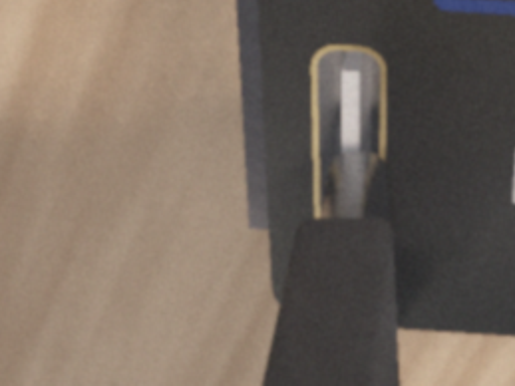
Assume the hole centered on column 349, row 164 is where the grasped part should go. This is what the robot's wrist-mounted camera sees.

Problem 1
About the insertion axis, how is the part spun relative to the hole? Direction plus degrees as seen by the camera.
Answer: CCW 3°

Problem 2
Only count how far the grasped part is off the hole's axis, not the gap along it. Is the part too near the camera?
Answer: No

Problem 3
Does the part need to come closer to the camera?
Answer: Yes.

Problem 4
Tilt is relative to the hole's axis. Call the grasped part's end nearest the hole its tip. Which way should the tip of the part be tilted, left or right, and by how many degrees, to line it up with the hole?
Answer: Right, 2 degrees

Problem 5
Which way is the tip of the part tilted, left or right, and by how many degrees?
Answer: Left, 2 degrees
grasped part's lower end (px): [364, 252]
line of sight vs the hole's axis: 40°
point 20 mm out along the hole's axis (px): [312, 322]
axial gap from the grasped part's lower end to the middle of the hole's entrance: 0.4 mm
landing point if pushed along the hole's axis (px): [364, 249]
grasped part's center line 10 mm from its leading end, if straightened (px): [349, 328]
